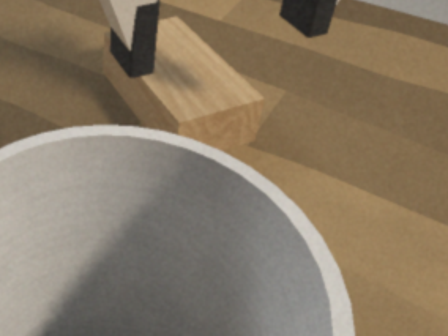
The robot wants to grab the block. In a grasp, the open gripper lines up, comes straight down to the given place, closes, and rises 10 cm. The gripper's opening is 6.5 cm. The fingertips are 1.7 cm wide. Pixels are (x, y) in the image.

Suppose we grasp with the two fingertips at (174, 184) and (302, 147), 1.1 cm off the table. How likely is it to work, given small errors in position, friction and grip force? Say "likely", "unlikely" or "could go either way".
unlikely
